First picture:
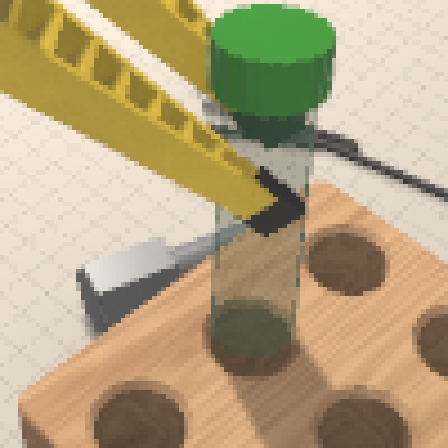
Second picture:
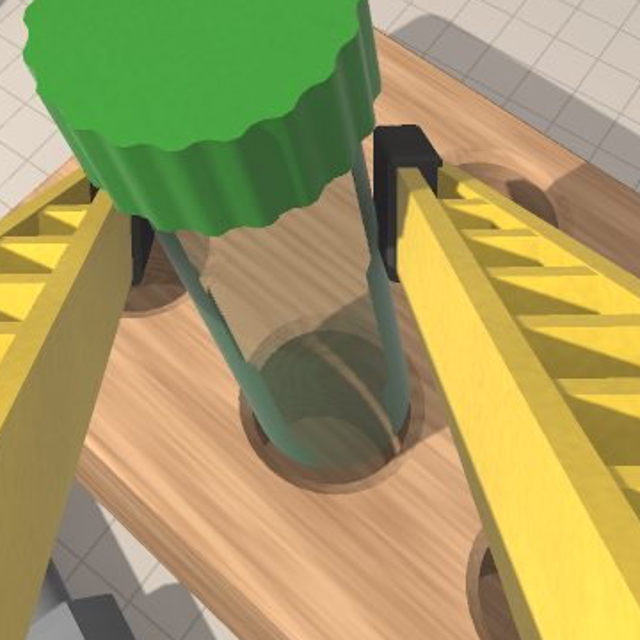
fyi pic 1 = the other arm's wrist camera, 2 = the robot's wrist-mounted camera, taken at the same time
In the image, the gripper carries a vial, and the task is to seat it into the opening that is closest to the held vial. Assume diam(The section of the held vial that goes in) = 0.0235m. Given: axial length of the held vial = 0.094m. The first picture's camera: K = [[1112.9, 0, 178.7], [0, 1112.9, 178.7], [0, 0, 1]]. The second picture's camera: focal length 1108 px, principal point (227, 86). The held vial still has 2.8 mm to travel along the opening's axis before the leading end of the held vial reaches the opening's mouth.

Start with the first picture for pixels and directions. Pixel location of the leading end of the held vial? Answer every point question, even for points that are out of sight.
(252, 330)

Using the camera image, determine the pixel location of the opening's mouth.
(251, 336)

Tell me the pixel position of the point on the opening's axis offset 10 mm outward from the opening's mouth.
(253, 314)

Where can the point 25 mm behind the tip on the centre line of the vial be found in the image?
(257, 261)

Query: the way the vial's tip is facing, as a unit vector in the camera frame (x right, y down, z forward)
[-0.01, 0.81, 0.58]

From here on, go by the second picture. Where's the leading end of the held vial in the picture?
(332, 392)

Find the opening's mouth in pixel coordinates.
(331, 399)

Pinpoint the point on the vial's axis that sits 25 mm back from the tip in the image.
(308, 326)

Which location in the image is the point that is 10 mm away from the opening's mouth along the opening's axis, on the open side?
(334, 374)

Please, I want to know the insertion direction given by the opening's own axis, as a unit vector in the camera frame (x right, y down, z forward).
[0.04, 0.59, 0.81]

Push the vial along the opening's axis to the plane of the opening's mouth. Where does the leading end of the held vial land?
(331, 398)

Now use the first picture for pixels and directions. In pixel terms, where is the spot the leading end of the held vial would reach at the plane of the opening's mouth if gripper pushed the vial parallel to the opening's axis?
(251, 336)

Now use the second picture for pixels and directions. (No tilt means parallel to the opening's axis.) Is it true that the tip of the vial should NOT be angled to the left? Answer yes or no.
no

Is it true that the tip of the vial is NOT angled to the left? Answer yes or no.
yes

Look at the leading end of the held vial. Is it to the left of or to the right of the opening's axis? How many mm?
0.0 mm

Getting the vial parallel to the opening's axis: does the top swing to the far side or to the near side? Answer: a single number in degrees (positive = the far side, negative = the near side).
2

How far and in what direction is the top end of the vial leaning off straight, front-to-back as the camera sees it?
2° toward the camera

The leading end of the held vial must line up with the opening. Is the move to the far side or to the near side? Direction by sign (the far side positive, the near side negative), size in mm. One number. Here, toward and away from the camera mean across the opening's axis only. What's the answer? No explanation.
-0.1

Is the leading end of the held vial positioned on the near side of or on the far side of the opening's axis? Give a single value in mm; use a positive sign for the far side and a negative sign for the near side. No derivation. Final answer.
0.1

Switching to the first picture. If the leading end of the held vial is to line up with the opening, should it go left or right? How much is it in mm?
0.1 mm left

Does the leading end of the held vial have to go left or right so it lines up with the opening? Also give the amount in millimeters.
0.1 mm left

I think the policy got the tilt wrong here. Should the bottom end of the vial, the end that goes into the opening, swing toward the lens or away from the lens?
away
